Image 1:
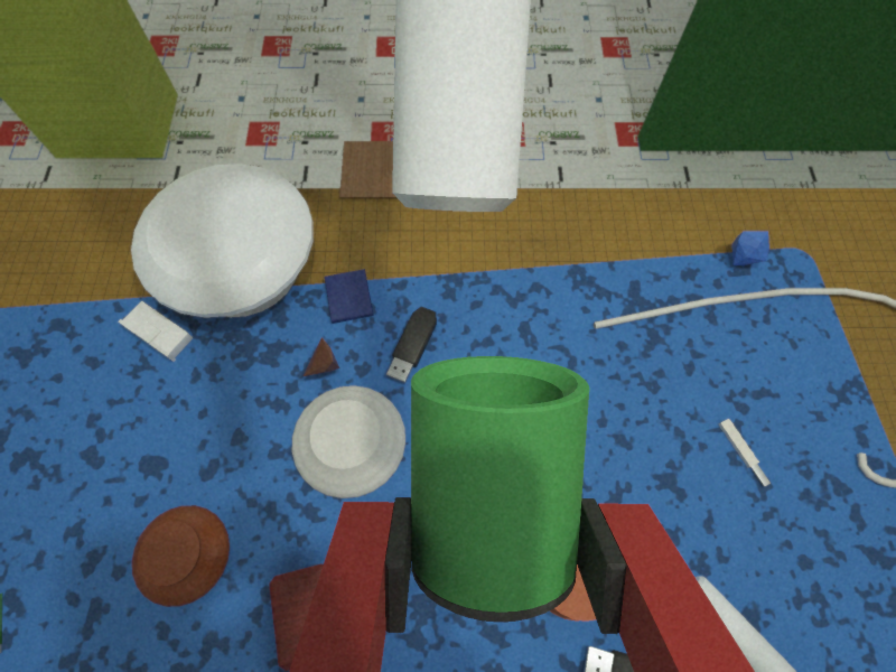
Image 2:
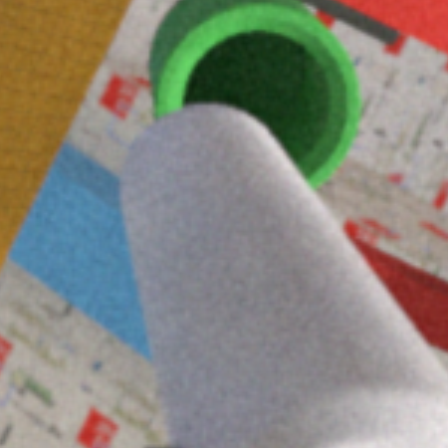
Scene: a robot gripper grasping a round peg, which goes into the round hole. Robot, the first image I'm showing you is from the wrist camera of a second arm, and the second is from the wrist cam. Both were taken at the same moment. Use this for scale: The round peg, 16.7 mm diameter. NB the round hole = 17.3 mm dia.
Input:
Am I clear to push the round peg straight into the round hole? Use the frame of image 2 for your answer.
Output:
No. Swing the round peg's tail end 3 degrees left, pivoting on its tip. Shift the round peg 7.7 mm right and 3.2 mm up in the image. Then slide it straight in.
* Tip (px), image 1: (453, 208)
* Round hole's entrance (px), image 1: (499, 378)
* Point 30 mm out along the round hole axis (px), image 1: (506, 145)
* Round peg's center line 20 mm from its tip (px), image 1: (461, 46)
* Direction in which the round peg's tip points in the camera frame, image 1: [-0.04, 0.96, 0.26]
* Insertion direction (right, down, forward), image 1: [-0.01, 0.97, 0.23]
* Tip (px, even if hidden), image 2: (202, 183)
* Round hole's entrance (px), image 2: (258, 106)
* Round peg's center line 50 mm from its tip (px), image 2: (277, 352)
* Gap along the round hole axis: 22.3 mm
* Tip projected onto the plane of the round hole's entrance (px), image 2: (191, 135)
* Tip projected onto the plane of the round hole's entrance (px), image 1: (451, 366)
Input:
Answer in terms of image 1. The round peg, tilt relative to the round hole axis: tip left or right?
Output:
Left
